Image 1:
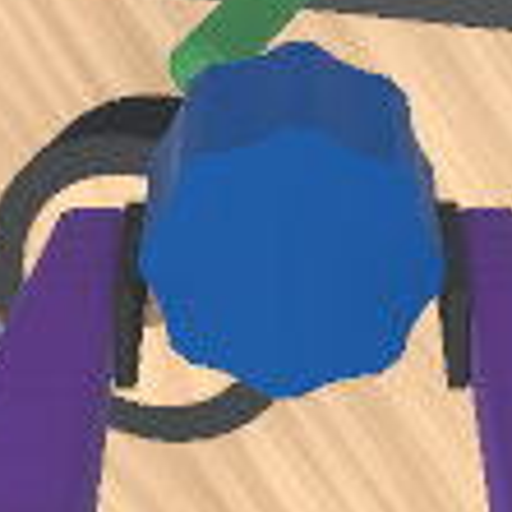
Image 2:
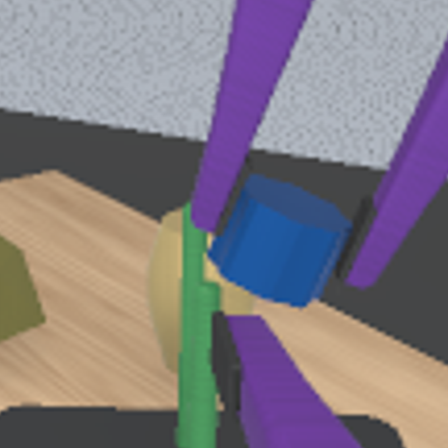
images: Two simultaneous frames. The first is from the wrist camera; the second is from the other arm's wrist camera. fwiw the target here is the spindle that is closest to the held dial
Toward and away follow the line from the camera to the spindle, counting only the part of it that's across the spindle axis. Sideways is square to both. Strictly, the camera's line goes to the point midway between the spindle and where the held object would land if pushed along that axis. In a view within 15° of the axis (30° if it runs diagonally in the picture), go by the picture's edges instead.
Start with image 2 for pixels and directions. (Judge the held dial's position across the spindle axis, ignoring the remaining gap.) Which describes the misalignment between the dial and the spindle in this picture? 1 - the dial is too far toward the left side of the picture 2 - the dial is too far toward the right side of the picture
2

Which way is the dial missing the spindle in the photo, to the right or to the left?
It's missing it to the right.

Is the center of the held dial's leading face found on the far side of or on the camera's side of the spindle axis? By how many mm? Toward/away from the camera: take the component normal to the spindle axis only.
4.2 mm to the camera's side

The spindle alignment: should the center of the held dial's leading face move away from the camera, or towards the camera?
Away

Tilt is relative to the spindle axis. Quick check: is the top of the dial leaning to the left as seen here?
No.

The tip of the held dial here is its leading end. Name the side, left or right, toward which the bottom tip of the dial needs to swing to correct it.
right
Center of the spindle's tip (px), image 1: (194, 75)
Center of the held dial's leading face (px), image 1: (291, 168)
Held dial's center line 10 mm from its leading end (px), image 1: (291, 229)
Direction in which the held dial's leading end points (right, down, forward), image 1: [0.00, -0.35, 0.94]
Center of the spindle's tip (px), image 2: (207, 283)
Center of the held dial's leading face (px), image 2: (261, 277)
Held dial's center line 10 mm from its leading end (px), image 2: (283, 229)
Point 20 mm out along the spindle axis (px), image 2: (211, 182)
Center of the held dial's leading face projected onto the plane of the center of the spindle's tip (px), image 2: (260, 295)
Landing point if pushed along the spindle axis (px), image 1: (307, 148)
